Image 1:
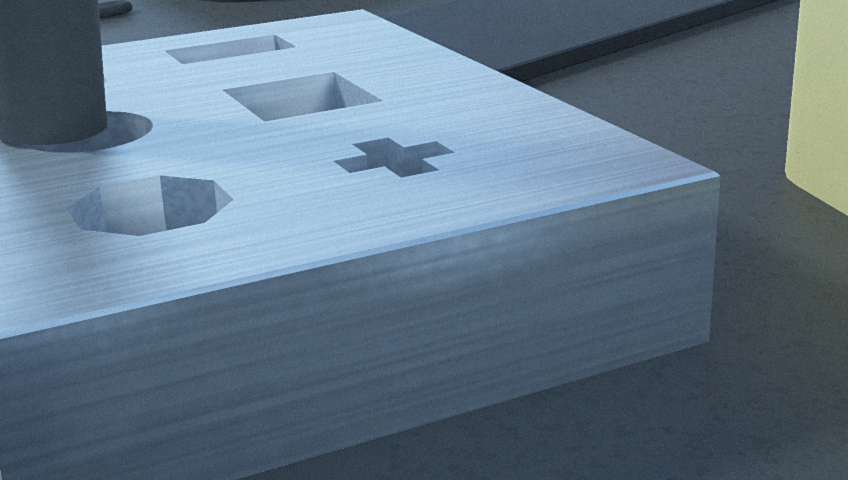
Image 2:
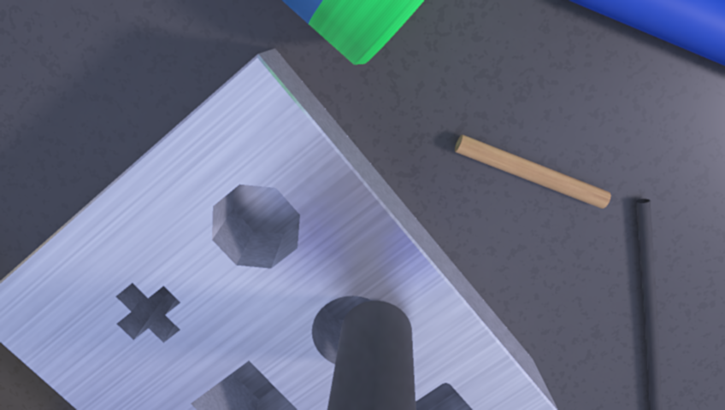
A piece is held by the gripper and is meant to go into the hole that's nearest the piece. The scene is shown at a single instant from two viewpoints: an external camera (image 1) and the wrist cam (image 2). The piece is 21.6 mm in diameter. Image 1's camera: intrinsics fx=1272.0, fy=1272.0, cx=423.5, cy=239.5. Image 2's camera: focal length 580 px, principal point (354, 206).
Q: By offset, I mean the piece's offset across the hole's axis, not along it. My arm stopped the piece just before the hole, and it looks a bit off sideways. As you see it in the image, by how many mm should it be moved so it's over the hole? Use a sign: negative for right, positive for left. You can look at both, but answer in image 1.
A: -6.7 mm
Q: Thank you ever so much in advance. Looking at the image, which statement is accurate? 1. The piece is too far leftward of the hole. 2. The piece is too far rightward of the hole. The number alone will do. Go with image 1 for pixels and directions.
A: 1
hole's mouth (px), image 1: (86, 130)
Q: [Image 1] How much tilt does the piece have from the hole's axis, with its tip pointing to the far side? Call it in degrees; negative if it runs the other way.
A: 1
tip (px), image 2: (376, 332)
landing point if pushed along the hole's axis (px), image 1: (49, 130)
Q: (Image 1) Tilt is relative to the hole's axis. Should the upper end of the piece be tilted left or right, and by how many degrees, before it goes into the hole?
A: Left, 3 degrees
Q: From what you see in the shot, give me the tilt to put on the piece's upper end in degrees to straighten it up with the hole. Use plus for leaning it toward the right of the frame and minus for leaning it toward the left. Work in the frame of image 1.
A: -3°
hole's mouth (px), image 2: (352, 332)
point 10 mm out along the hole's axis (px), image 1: (79, 80)
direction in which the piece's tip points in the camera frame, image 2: [0.07, -0.32, 0.95]
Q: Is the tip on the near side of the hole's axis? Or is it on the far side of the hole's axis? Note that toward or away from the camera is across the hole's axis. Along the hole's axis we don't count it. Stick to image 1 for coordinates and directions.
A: far side
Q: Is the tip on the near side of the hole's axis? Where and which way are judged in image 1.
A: no
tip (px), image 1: (49, 126)
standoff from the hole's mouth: 0.8 mm
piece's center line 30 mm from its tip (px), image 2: (372, 393)
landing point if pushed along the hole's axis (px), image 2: (376, 331)
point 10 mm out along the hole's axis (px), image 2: (351, 350)
